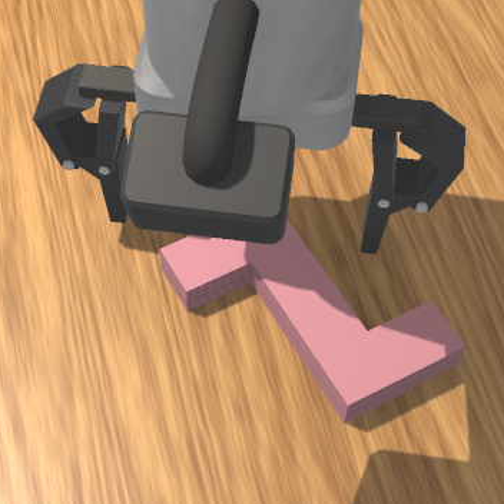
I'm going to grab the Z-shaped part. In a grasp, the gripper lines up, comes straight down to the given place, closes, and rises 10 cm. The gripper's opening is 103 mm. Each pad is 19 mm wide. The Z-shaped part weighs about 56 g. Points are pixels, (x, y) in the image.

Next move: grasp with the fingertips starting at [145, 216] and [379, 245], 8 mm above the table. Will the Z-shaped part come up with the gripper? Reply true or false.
false
